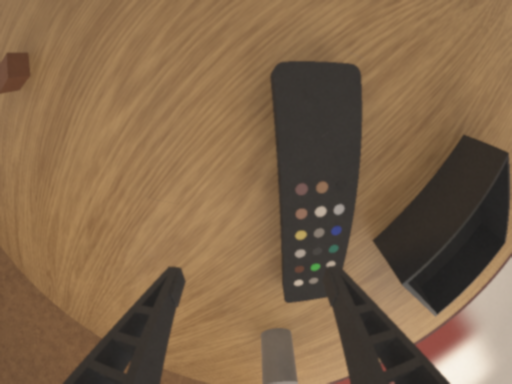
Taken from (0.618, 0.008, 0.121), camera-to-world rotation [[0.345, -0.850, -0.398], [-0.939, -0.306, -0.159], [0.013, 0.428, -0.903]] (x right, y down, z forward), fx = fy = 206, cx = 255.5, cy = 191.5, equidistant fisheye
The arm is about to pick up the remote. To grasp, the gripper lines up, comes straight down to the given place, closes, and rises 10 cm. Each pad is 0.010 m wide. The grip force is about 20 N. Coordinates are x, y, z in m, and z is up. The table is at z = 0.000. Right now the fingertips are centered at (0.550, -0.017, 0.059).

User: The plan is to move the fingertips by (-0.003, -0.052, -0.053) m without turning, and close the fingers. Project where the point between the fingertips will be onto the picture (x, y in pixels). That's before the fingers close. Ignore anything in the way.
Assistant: (318, 238)

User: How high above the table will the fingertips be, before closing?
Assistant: 0.007 m

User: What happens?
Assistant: It's held firmly, and lifts cleanly.
